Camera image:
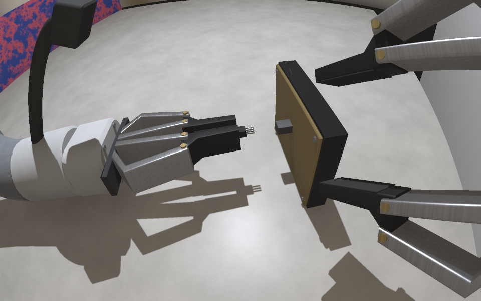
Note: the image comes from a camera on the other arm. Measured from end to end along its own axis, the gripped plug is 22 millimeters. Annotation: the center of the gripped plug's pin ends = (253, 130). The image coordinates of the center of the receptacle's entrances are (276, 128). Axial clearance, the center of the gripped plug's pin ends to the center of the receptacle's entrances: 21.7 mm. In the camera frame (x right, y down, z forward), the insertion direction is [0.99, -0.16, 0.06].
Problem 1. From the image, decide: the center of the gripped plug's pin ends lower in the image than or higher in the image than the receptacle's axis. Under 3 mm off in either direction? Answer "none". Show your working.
Tip at (253, 130), receptacle at (276, 128)
Gap along the axis ≈ 21.7 mm
Pushed straight in, it lands at (277, 126)
Its miss has a component of 1.5 px toward the top of the picture
Scale that way ≈ 1.11 px/mm
Offset = 1.5 / 1.11 = 1.4 mm
Final answer: none
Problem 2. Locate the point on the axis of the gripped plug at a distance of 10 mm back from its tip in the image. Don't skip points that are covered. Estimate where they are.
(242, 131)
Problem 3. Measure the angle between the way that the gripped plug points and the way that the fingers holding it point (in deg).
0 degrees
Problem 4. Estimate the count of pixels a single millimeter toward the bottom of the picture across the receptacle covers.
1.1
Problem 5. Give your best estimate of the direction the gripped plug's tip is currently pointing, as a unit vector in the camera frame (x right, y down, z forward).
[0.99, -0.16, 0.06]
